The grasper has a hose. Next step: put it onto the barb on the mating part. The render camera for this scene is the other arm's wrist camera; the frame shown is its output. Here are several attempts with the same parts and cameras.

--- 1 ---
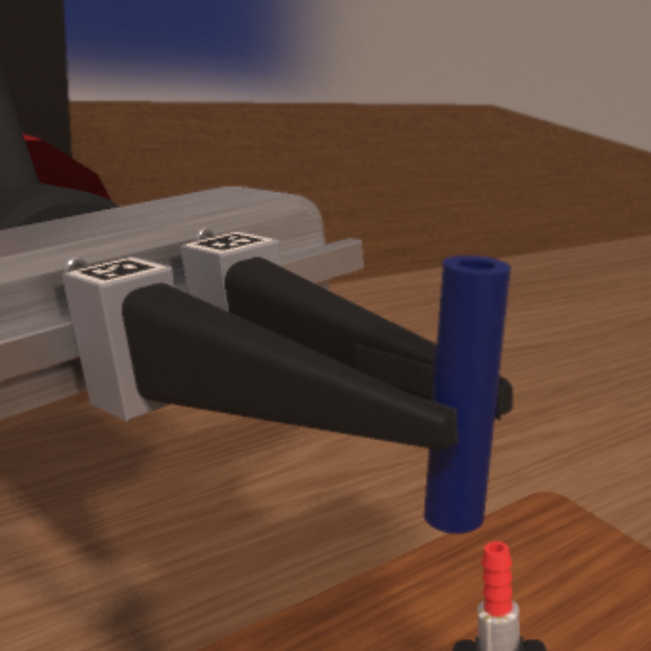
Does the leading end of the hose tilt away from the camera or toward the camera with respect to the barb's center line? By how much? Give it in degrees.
0°
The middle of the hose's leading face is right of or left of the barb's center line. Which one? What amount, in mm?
7.6 mm left
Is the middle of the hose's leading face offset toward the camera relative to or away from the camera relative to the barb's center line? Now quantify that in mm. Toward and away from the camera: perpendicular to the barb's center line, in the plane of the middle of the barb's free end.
3.3 mm away
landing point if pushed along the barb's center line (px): (454,539)

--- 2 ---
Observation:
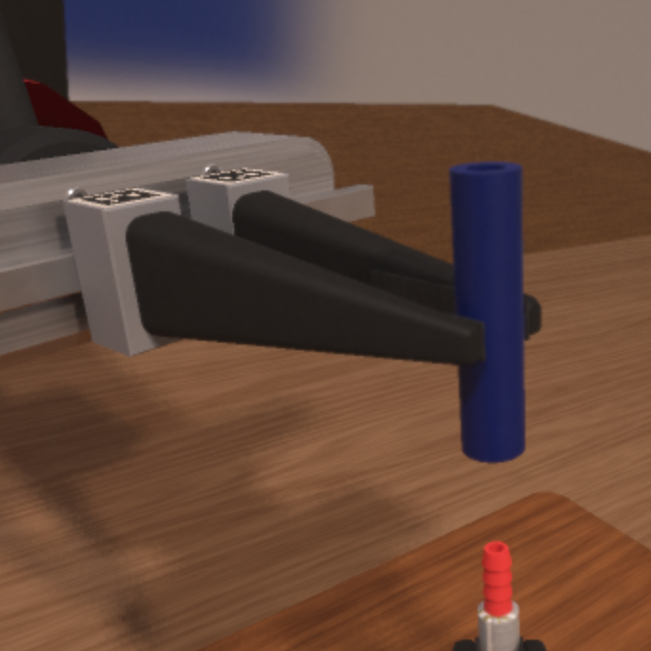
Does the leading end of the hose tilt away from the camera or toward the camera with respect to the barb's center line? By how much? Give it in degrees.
0°
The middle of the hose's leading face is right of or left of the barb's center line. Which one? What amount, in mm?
0.0 mm
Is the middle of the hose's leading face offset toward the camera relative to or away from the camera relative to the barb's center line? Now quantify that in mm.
0.0 mm
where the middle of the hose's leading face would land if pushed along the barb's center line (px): (496,548)

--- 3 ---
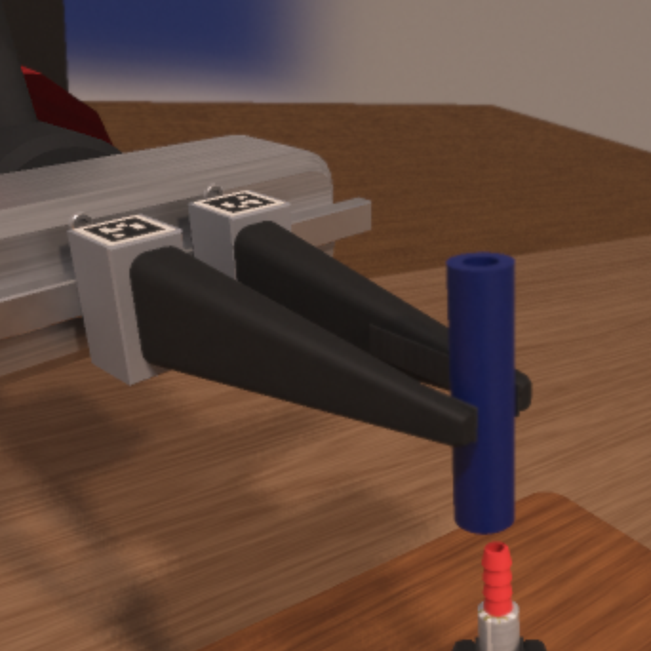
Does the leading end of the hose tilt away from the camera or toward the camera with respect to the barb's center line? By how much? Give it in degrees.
0°
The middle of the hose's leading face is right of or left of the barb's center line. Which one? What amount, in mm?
2.0 mm left
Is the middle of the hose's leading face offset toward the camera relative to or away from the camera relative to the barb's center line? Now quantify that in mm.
1.7 mm away
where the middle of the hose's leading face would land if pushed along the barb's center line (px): (485,543)

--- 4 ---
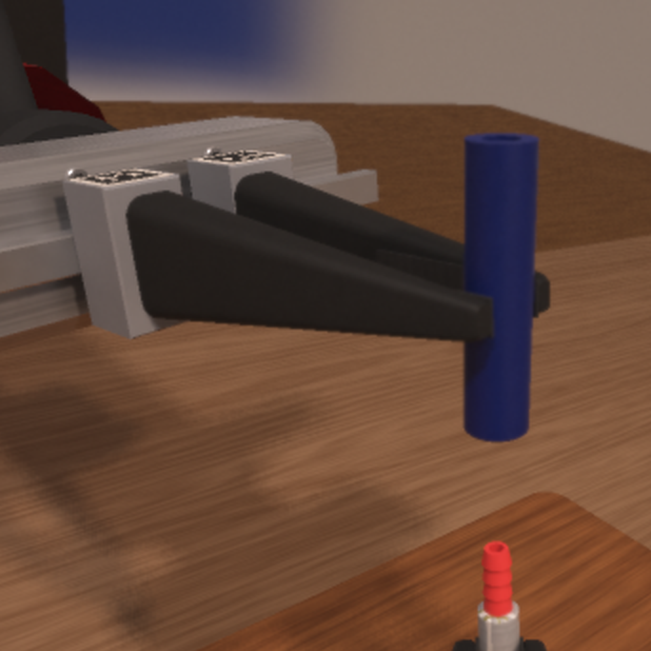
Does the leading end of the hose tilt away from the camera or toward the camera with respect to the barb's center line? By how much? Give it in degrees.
1° away
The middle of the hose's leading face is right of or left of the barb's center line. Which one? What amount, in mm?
0.6 mm right
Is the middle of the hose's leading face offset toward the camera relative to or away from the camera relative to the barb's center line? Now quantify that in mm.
1.1 mm toward
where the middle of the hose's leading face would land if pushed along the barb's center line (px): (499,551)

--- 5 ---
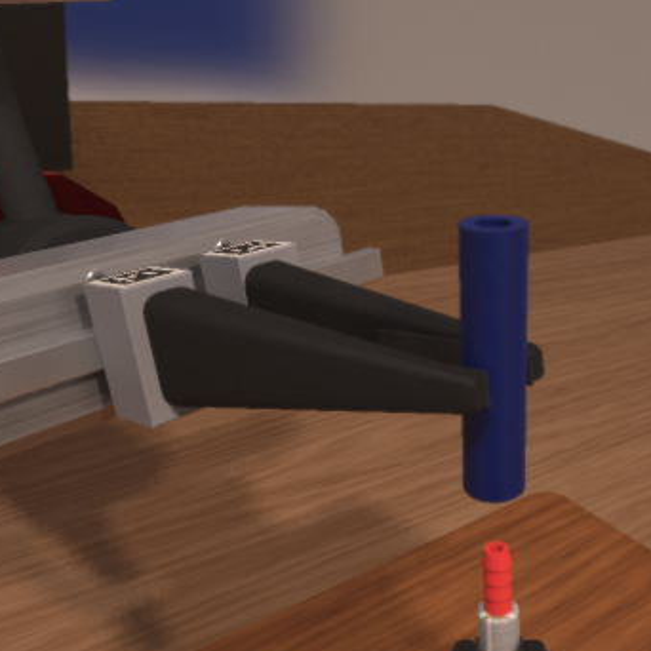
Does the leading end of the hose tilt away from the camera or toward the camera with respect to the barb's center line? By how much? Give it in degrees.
1° away
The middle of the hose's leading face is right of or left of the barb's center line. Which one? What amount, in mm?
0.1 mm left
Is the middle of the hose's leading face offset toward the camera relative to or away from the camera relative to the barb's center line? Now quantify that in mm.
1.8 mm away
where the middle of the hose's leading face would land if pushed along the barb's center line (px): (495,542)

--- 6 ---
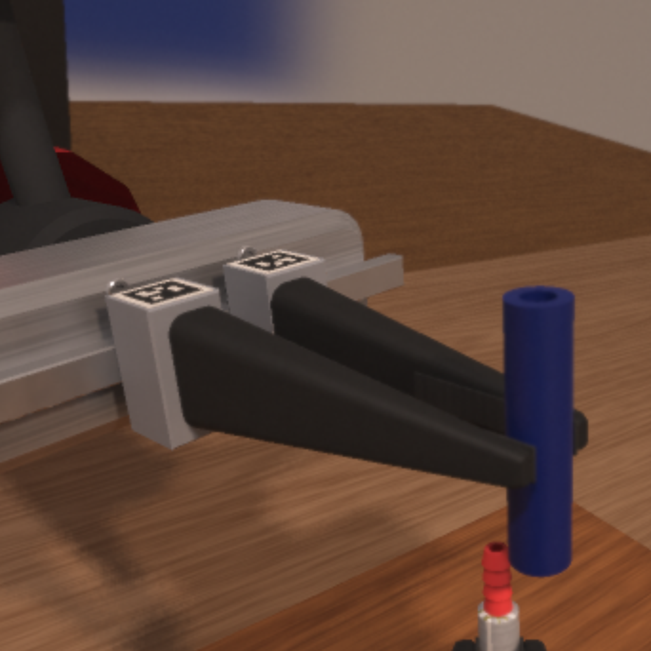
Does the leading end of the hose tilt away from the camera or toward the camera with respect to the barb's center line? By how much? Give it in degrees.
0°
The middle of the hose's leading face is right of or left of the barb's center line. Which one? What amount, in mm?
7.7 mm right
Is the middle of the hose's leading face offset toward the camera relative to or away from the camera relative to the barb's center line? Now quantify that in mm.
5.7 mm toward
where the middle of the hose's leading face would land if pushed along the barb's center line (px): (539,566)

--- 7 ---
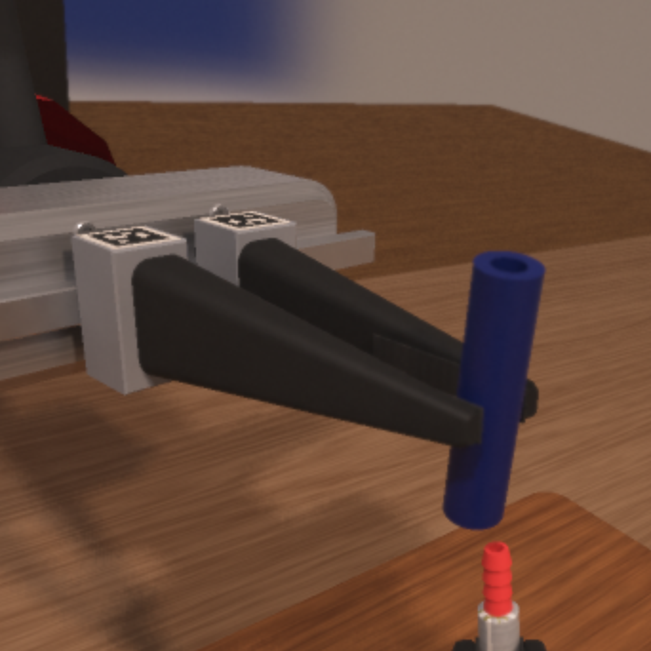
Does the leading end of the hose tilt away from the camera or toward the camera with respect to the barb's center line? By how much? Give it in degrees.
8° away
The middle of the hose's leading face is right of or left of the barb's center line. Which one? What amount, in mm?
4.0 mm left
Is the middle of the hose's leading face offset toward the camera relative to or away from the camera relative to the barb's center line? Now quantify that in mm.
1.2 mm away
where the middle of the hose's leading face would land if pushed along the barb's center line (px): (474,545)

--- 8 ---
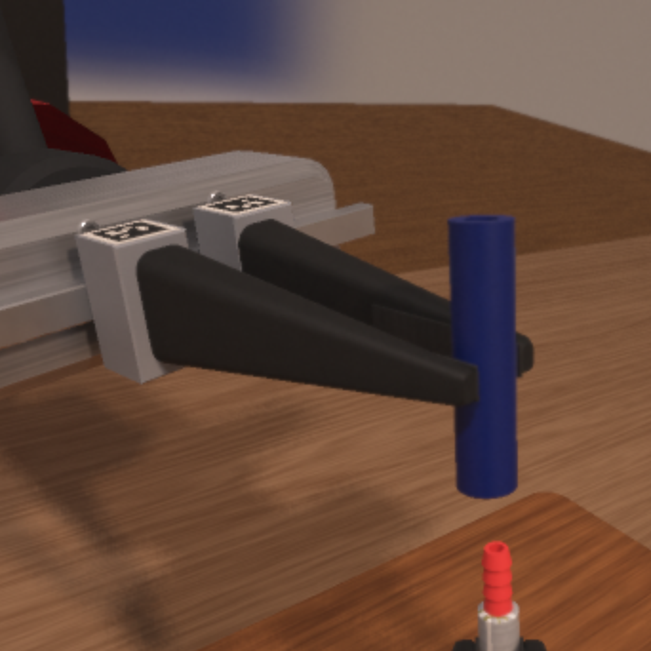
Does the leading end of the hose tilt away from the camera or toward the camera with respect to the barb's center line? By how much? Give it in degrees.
6° toward
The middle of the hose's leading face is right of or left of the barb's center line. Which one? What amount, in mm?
1.4 mm left
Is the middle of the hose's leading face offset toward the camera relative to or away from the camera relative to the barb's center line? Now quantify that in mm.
3.2 mm away
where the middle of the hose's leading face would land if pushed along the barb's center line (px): (488,538)
